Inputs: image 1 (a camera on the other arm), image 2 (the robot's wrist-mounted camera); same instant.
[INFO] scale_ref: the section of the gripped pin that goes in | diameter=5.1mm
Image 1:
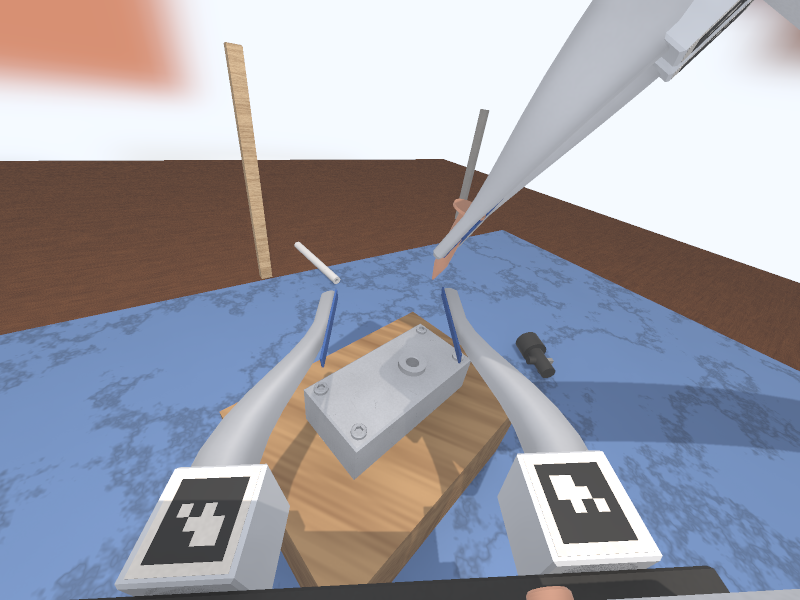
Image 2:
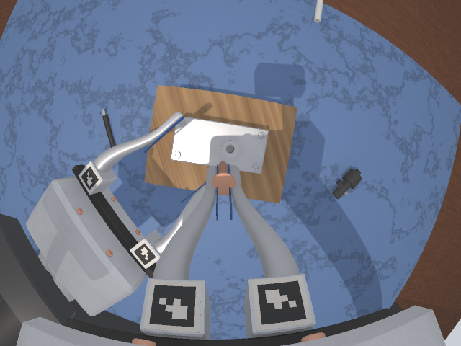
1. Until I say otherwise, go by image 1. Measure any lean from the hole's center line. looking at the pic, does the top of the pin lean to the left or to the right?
right
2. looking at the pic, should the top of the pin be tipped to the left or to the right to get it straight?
left
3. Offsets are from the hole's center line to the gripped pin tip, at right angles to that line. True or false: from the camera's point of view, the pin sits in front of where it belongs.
True
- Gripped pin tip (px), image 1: [432, 278]
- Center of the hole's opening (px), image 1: [412, 361]
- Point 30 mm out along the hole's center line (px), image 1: [422, 315]
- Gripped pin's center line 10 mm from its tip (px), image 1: [443, 258]
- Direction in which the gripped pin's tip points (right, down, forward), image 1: [-0.32, 0.69, 0.65]
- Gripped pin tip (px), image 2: [222, 160]
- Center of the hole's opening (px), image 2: [230, 149]
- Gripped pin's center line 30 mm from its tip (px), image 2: [223, 183]
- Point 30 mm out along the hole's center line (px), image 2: [231, 151]
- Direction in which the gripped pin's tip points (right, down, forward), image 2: [-0.04, -0.40, 0.92]
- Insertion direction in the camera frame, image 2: [-0.04, -0.16, 0.99]
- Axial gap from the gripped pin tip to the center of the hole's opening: 53.8 mm
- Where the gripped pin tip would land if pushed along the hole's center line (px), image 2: [222, 153]
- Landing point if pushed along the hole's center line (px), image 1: [412, 372]
